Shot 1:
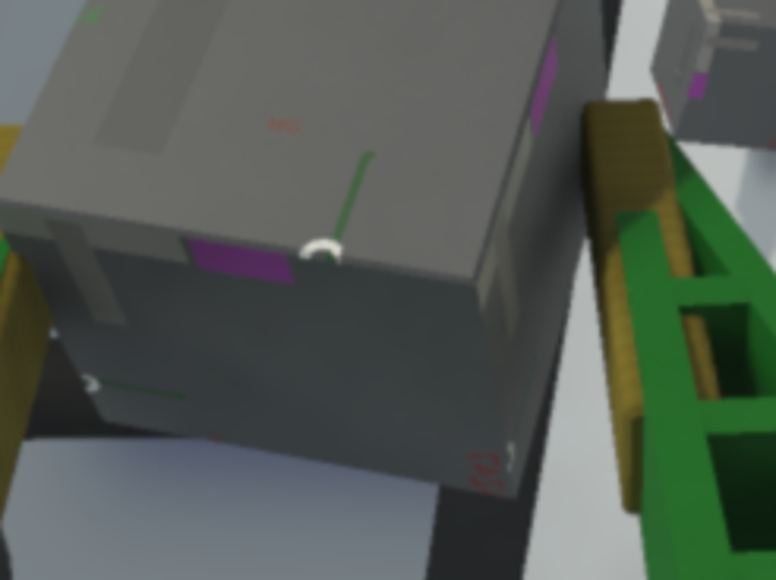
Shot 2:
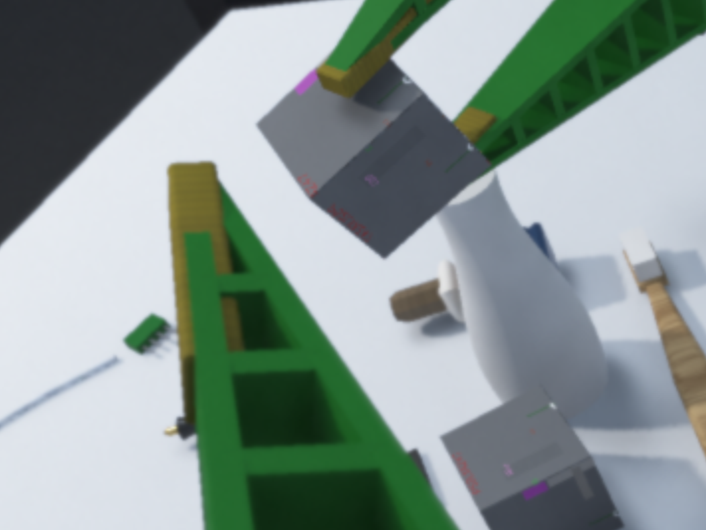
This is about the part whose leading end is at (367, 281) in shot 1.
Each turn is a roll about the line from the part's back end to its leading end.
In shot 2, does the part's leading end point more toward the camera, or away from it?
toward
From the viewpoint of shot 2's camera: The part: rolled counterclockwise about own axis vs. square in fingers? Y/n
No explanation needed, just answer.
yes
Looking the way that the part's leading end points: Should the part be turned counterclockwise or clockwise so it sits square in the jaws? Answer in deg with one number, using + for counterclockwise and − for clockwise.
17
